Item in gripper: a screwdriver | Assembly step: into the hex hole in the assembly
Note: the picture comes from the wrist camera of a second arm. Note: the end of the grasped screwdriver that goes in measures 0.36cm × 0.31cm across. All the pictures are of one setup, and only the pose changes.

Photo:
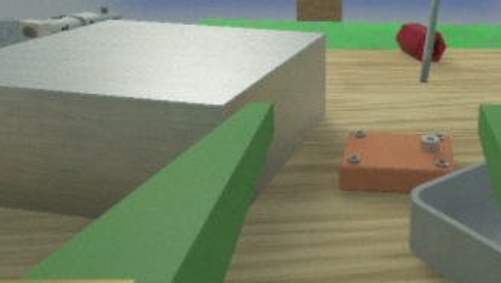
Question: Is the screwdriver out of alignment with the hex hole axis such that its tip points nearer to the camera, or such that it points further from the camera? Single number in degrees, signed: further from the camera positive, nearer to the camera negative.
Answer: -5
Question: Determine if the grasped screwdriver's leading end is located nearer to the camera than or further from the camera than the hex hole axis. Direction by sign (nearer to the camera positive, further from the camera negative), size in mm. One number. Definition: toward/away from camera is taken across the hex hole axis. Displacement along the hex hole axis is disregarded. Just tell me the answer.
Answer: +1.9
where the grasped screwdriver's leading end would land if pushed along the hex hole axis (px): (420, 139)

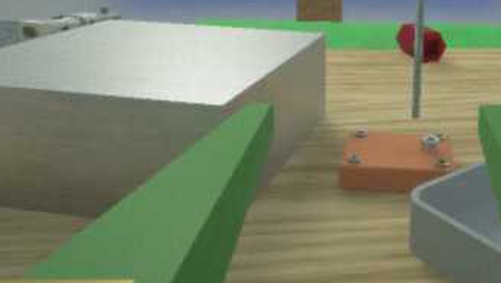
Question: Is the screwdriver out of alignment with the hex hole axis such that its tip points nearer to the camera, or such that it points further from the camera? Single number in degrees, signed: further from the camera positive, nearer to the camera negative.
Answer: -5
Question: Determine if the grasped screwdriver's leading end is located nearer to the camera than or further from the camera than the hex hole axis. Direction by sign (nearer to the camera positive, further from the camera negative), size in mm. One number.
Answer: -6.7
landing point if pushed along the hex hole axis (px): (415, 131)
